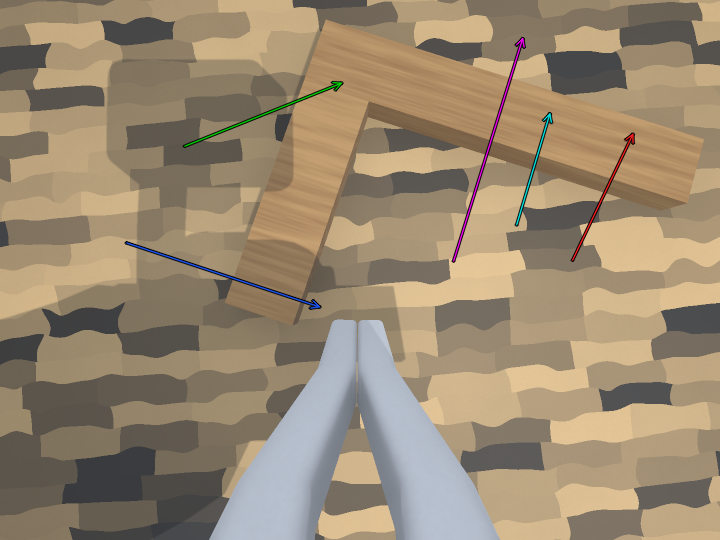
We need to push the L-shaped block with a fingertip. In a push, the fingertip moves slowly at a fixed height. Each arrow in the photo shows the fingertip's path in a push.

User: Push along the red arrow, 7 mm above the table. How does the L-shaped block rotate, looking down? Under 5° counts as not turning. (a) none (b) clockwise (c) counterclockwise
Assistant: c
